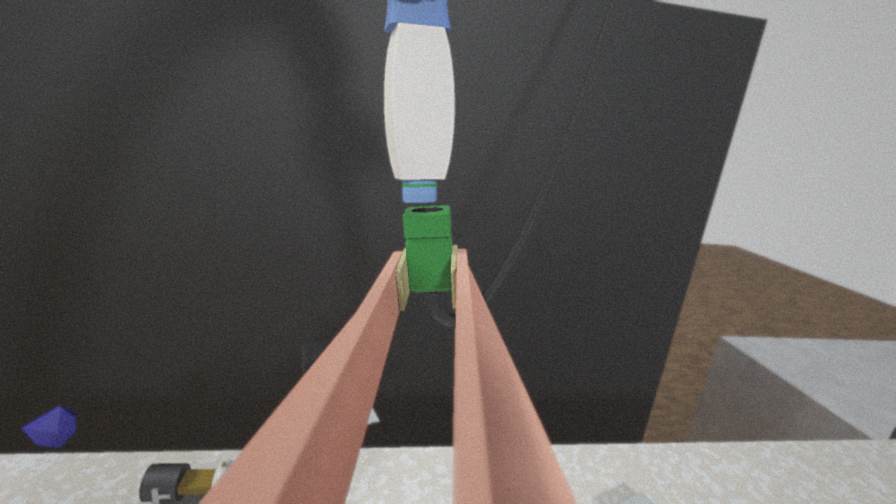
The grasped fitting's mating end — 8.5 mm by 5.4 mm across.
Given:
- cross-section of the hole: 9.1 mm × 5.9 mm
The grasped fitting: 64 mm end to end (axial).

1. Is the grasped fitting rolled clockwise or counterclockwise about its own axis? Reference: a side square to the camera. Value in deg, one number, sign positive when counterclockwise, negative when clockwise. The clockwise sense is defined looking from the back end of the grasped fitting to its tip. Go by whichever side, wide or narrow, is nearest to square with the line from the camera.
15

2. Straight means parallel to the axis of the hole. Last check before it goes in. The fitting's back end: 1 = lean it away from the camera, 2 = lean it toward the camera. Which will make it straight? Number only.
2

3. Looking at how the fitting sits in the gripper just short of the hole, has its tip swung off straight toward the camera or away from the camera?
Its tip has swung 6° toward the camera.

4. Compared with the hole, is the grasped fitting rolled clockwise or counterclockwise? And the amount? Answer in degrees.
20° counterclockwise

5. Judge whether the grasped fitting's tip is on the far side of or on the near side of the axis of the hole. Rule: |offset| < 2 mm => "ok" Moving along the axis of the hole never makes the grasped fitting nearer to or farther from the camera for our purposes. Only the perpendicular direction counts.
near side

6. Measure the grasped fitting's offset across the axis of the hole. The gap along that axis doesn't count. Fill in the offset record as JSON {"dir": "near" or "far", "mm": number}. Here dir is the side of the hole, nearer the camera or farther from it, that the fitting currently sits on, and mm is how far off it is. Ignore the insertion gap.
{"dir": "near", "mm": 12.5}

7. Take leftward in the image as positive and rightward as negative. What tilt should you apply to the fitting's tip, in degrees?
-3°

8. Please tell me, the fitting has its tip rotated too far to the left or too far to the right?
Too far to the left.

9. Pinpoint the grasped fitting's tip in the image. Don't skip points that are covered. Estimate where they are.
(419, 201)

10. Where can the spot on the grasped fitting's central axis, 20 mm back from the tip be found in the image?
(418, 117)

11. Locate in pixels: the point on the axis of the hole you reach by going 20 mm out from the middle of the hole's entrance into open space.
(422, 136)

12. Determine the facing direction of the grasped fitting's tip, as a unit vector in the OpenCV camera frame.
[0.00, 0.98, 0.22]

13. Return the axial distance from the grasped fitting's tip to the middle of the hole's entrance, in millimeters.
5.2

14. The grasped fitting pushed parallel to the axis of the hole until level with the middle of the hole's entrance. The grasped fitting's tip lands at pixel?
(421, 221)
